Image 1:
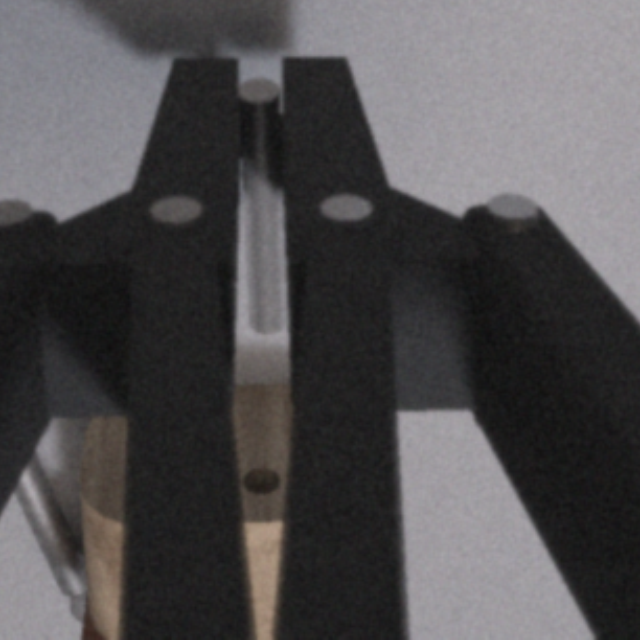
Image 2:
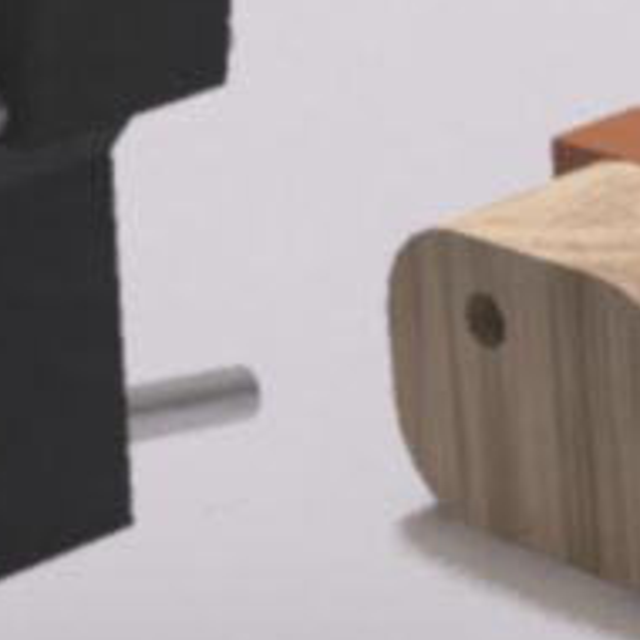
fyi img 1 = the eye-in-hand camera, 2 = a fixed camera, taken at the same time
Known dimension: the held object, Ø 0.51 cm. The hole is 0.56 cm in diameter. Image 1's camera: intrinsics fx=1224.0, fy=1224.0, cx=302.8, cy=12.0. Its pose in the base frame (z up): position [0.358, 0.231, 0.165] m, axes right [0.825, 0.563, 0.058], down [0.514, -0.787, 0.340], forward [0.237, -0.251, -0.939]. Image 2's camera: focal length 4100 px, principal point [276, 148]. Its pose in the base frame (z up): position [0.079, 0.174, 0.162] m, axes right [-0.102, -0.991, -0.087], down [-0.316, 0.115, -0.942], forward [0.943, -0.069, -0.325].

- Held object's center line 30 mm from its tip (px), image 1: [260, 138]
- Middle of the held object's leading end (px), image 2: [242, 392]
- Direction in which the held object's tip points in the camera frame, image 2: [0.75, -0.11, 0.65]
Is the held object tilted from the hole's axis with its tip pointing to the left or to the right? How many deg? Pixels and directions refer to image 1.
Right, 1.4°
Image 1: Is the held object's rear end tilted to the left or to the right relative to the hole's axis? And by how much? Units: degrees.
Left, 1.4°
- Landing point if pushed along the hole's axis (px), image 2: [476, 299]
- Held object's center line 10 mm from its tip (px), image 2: [155, 410]
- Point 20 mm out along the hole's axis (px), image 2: [320, 386]
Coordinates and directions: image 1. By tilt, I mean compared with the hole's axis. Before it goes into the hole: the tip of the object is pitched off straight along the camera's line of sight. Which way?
Away from the lens
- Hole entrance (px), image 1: [261, 480]
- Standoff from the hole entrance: 28 mm
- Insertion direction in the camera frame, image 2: [0.76, -0.27, 0.58]
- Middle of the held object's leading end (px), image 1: [267, 320]
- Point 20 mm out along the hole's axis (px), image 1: [260, 363]
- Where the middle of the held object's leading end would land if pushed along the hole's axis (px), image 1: [268, 490]
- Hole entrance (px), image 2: [485, 320]
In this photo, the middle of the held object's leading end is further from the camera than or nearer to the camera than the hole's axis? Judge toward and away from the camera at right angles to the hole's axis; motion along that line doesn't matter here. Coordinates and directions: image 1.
Nearer
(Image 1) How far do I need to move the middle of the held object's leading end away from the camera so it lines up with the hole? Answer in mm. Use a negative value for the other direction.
2
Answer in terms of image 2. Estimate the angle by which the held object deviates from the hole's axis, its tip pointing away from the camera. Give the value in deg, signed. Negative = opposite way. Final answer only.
6.1
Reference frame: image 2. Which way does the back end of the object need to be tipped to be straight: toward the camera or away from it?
The back end needs to be tipped away from the camera.
